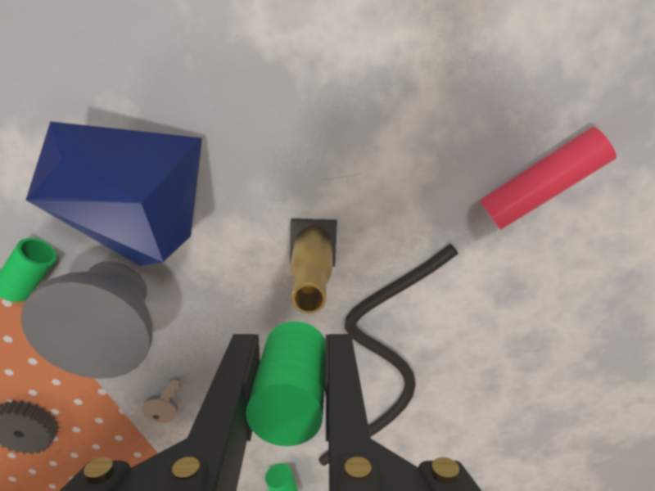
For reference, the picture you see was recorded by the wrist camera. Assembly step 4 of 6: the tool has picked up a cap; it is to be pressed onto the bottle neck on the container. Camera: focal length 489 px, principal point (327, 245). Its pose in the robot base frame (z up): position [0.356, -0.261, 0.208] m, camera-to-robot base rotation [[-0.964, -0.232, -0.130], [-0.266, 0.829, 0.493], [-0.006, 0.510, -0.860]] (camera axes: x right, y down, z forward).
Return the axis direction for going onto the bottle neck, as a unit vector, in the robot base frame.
[-0.04, 0.17, -0.98]

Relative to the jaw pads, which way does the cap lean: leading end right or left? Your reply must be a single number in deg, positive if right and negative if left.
2.1

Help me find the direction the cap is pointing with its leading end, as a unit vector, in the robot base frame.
[-0.08, 0.16, -0.98]

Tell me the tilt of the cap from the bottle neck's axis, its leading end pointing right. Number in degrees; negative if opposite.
2.1

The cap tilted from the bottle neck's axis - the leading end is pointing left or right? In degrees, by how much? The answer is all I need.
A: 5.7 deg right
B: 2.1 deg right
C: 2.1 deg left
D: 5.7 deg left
B

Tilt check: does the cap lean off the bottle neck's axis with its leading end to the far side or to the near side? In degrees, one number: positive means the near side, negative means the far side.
0.3

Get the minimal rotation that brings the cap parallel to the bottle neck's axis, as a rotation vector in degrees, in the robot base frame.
[1, -2, 0]

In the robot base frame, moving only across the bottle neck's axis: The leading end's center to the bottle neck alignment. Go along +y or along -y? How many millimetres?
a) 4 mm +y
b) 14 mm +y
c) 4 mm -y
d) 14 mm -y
a

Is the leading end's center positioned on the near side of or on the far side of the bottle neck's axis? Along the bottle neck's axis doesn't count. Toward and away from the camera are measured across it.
near side

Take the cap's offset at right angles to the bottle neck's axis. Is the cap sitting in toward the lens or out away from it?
in
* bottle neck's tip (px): (308, 298)
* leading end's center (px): (296, 348)
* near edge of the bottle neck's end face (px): (310, 283)
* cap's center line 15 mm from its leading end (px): (290, 380)
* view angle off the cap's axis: 32.9 deg
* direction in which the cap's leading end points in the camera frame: [0.04, -0.35, 0.94]
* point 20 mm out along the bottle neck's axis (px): (306, 326)
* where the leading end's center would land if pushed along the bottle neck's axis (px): (303, 286)
